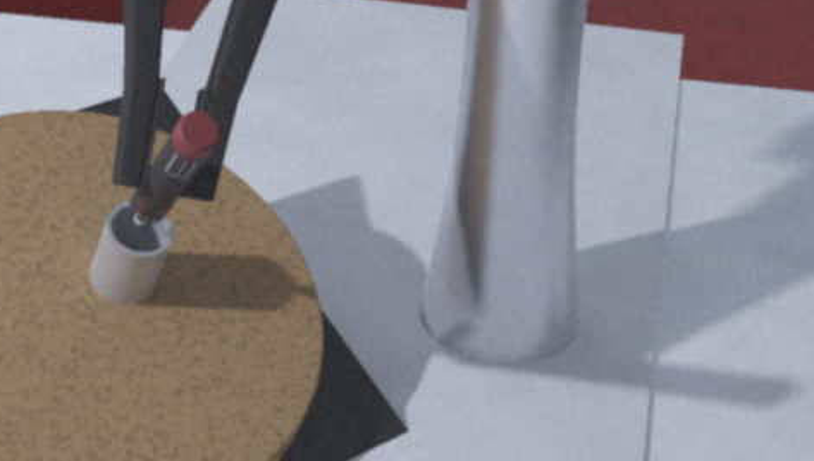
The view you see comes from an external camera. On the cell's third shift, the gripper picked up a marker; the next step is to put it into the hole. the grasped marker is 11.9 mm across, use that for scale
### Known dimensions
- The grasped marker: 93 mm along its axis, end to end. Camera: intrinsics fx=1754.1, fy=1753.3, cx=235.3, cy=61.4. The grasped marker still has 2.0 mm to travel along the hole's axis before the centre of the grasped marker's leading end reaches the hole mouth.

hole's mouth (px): (139, 228)
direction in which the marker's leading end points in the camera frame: [-0.23, 0.35, 0.91]
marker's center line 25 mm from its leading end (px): (152, 200)
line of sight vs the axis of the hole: 39.1°
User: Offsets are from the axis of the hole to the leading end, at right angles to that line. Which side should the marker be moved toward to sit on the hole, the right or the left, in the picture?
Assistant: right
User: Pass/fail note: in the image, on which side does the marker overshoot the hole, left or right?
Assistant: Left
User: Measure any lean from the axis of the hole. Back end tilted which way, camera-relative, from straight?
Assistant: Toward the camera.
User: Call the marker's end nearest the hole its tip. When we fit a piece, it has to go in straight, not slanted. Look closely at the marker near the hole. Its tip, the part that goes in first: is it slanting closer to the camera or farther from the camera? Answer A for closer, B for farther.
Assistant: B
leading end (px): (137, 222)
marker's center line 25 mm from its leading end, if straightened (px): (154, 173)
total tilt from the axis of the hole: 21.7°
